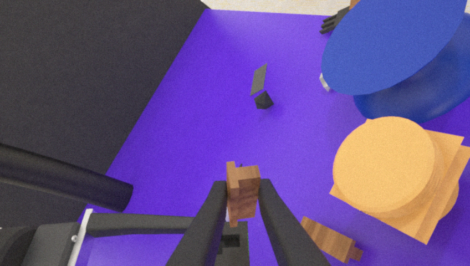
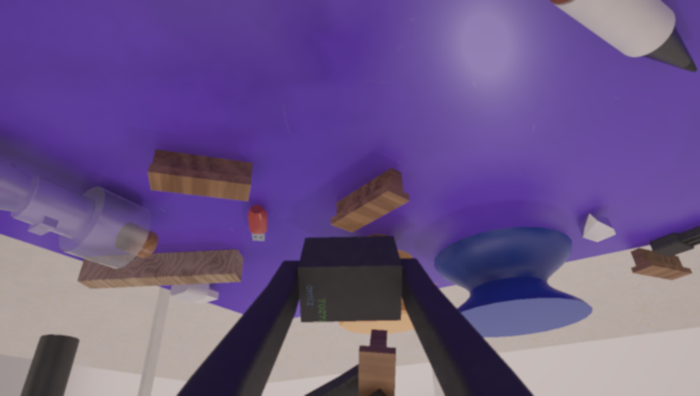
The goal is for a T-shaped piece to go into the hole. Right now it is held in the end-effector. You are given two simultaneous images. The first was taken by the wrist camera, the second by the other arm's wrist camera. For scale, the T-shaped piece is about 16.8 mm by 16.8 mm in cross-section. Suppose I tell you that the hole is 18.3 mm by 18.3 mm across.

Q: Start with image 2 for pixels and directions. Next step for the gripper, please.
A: Tilt the T-shaped piece's tail end 3.3° towards the camera, pivoting on its tip. Roll it 7.4° clockwise, as seen from its tail end. Shift the T-shaped piece 7 mm left and 11 mm towards the camera. Then slide it straight in.
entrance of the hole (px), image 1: [226, 241]
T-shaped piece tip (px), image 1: [241, 213]
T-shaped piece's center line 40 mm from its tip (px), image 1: [243, 181]
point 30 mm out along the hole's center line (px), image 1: [223, 223]
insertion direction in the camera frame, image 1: [0.04, 0.66, 0.75]
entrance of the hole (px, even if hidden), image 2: [362, 301]
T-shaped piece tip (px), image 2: [378, 340]
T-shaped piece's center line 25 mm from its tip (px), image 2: [377, 383]
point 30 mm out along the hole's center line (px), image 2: [363, 362]
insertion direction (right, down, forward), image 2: [-0.02, -0.96, -0.28]
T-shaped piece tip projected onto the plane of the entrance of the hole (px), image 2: [378, 288]
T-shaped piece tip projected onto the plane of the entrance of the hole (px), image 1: [242, 230]
